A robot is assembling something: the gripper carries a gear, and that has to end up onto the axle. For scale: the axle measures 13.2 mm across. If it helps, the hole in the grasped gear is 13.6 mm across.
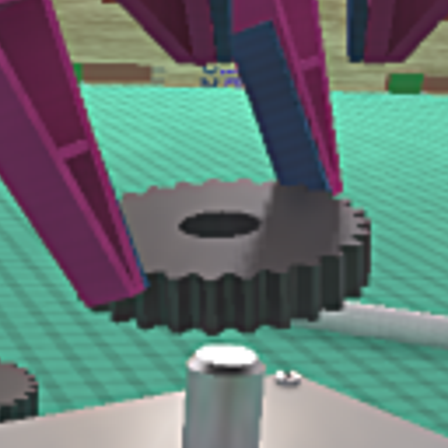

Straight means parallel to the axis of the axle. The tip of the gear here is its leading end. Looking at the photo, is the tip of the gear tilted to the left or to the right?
To the right.
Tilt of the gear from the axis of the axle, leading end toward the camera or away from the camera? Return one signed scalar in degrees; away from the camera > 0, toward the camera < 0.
+8
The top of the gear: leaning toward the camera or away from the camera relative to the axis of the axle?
Toward
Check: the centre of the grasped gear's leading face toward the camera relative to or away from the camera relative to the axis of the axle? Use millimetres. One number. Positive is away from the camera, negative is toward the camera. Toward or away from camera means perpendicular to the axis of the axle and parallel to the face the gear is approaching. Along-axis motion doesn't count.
+1.1
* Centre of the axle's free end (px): (226, 354)
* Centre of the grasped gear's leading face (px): (221, 276)
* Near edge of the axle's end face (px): (226, 363)
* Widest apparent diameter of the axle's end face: 58 px
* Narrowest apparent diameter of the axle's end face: 16 px
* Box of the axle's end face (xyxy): [198, 346, 255, 363]
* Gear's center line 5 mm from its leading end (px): (221, 248)
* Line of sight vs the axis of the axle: 73 deg
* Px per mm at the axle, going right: 6.0
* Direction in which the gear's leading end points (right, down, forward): [0.02, 0.91, 0.42]
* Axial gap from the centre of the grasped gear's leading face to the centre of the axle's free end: 13.1 mm
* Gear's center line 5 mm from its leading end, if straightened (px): (224, 247)
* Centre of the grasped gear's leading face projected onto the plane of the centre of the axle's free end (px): (216, 352)
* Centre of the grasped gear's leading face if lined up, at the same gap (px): (232, 279)
